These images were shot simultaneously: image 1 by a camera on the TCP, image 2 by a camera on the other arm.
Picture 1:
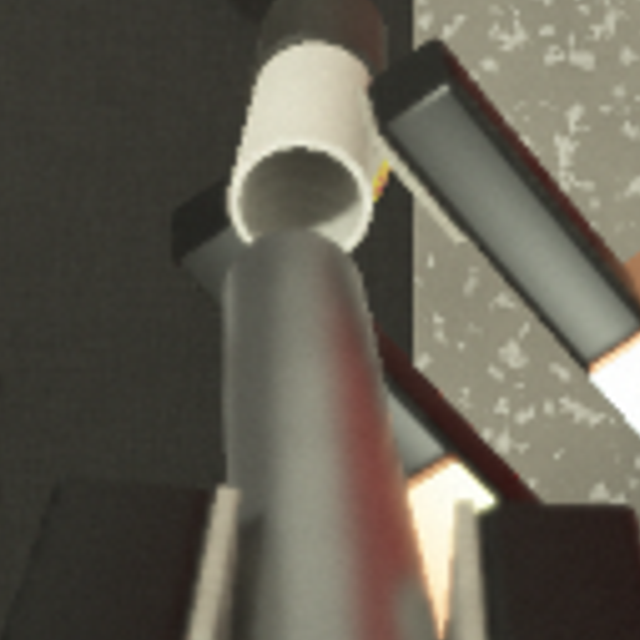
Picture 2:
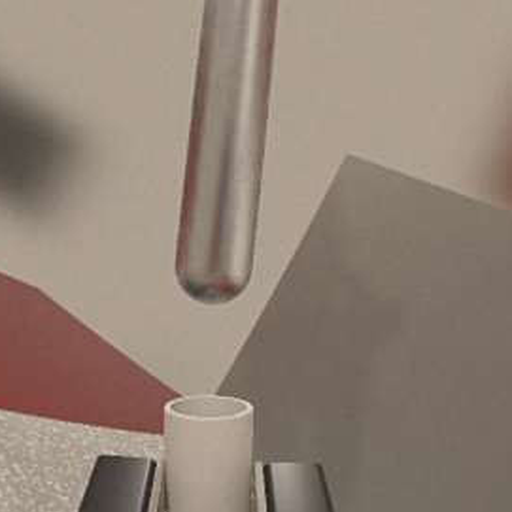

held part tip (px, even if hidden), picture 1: (290, 271)
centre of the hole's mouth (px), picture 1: (300, 204)
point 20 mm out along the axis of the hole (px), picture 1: (292, 261)
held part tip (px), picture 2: (209, 303)
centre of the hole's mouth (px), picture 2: (208, 406)
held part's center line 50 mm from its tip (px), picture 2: (233, 76)
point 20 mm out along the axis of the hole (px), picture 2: (209, 319)
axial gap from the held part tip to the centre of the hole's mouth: 23.5 mm
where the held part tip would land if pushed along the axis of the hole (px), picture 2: (208, 406)
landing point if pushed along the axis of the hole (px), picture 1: (300, 203)
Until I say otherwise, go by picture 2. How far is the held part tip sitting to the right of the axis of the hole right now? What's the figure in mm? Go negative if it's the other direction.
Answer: 0.1
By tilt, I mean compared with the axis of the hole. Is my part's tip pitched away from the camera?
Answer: Yes.
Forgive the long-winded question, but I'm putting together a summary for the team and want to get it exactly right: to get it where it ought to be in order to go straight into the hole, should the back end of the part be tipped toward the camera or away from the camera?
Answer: Away
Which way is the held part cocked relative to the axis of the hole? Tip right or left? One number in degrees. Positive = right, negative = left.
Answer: -6
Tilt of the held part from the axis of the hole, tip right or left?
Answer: left
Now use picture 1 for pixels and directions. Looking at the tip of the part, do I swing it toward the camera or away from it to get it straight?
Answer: Toward
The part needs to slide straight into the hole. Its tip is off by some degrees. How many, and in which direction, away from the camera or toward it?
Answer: 3 degrees, away from the camera.
